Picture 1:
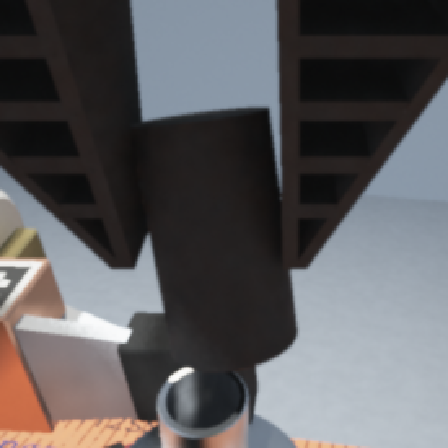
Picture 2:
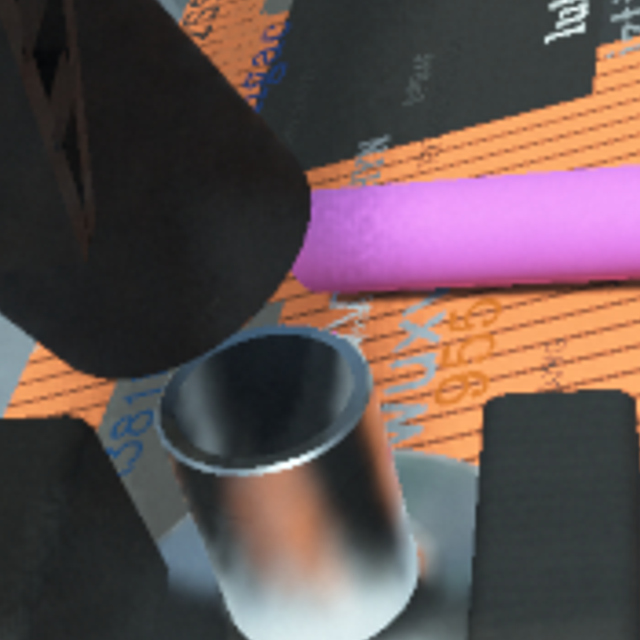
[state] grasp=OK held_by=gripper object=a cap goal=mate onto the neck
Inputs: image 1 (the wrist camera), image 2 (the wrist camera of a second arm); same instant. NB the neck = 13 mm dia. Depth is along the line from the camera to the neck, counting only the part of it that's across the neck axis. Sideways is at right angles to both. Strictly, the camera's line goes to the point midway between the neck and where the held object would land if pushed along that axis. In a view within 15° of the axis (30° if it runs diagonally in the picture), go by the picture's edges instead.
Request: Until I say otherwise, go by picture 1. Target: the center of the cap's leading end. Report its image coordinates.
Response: (235, 340)
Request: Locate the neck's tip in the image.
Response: (203, 397)
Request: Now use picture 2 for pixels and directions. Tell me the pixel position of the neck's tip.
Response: (264, 393)
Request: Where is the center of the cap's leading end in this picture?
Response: (178, 253)
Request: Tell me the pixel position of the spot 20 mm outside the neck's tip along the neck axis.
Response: (180, 133)
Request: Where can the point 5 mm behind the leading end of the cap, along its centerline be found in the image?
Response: (126, 204)
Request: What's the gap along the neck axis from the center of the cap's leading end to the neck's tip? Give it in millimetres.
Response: 8.2 mm
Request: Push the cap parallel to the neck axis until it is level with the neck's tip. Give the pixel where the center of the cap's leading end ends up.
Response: (212, 350)
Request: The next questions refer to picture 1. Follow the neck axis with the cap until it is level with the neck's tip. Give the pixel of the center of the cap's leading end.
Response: (236, 379)
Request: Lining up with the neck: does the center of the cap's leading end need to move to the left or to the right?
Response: left
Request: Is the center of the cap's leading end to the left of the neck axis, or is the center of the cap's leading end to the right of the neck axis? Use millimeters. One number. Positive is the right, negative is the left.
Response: 4.9
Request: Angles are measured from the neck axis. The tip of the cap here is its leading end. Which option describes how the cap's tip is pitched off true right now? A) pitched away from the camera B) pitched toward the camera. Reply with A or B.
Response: B
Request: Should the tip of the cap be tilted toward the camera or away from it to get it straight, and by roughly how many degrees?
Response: Away from the camera, 20°
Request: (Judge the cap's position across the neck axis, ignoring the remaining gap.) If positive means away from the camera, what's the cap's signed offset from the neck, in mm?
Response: +2.9 mm
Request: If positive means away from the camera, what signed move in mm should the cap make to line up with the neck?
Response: -2.9 mm
